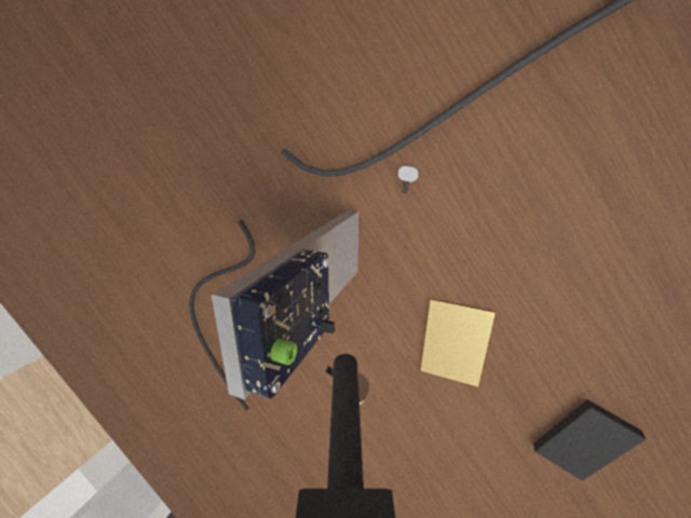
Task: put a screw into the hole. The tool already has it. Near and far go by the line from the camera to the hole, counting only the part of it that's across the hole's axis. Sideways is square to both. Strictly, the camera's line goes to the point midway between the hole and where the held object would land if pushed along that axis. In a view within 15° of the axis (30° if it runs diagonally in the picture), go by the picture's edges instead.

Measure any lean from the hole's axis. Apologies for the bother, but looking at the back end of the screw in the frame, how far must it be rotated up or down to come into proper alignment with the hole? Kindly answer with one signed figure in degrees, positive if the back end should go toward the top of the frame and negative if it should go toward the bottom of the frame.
+17°
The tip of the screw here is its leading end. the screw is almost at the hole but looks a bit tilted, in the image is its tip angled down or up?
its tip is angled up.
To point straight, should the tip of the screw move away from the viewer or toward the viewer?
away
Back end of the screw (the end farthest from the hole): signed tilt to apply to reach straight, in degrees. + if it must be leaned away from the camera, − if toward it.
-21°
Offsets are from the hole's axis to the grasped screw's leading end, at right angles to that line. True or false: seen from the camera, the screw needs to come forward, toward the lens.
False
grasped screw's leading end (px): [325, 368]
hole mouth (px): [291, 353]
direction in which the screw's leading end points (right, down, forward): [-0.84, -0.53, 0.10]
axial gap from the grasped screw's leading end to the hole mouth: 20.2 mm
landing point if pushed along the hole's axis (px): [285, 356]
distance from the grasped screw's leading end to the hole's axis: 5.5 mm
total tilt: 27°
